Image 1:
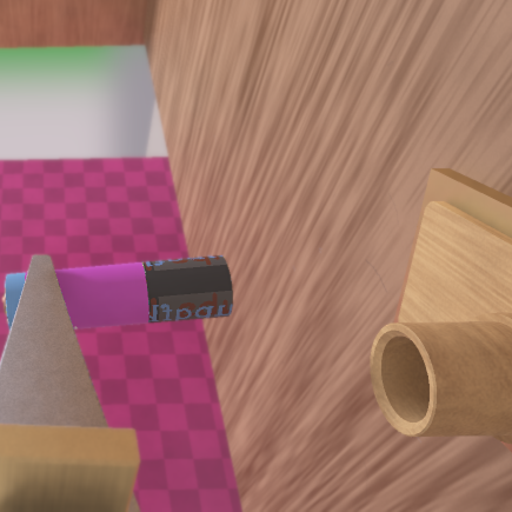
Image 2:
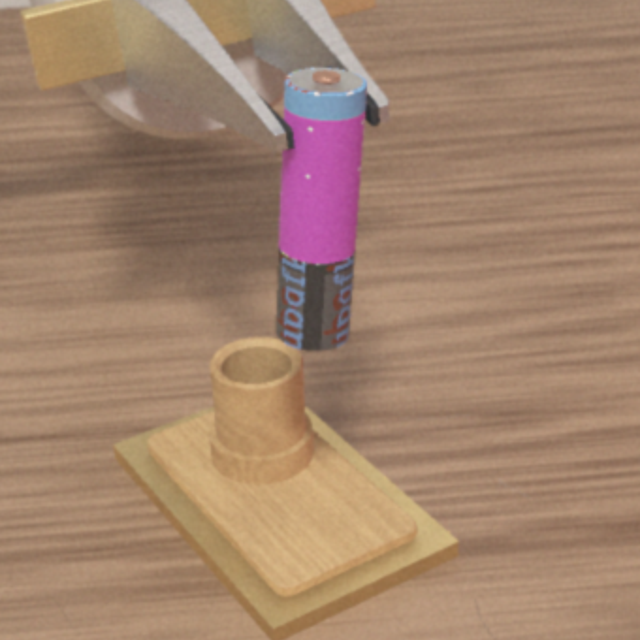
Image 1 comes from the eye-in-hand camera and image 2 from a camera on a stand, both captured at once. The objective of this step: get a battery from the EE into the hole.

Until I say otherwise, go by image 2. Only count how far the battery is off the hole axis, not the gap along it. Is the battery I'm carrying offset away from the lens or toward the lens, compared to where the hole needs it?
It's offset toward the lens.

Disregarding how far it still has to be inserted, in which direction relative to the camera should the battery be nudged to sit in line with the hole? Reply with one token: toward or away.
away

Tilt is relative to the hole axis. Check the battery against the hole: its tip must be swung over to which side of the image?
Right

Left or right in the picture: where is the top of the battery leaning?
Right

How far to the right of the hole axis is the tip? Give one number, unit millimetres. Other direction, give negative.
+15.2

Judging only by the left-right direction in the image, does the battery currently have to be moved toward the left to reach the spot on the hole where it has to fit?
Yes

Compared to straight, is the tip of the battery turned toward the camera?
Yes

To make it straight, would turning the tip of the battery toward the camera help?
No
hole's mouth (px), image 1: (399, 378)
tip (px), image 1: (225, 285)
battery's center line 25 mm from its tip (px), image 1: (140, 292)
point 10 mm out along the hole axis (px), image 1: (357, 379)
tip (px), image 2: (312, 333)
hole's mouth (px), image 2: (256, 361)
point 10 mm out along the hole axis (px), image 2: (254, 331)
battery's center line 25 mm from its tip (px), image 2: (317, 242)
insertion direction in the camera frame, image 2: [0.04, 0.84, 0.54]
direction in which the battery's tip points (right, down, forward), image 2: [-0.04, 0.86, 0.51]
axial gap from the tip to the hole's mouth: 30.9 mm
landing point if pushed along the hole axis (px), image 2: (316, 434)
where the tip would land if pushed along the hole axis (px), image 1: (329, 283)

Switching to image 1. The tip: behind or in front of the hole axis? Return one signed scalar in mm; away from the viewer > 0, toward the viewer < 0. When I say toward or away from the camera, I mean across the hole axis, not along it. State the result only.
+30.5

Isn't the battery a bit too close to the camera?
No

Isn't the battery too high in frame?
Yes

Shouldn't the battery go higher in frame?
No
